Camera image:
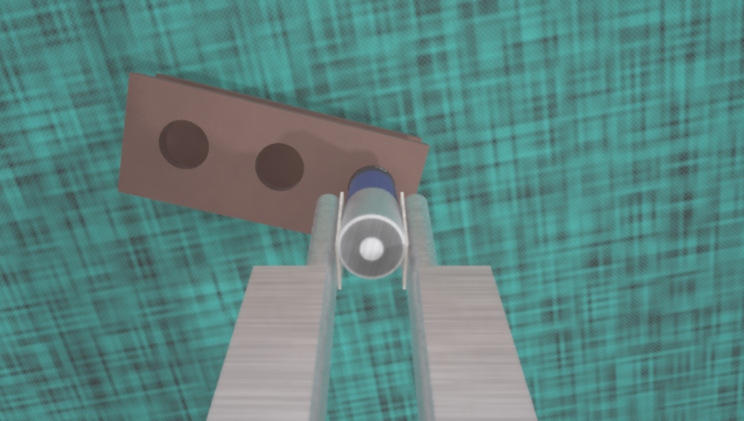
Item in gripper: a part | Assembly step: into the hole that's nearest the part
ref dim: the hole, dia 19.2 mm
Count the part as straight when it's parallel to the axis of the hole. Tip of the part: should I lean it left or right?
Left.

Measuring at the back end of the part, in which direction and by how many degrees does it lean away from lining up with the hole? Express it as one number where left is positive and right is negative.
+2°
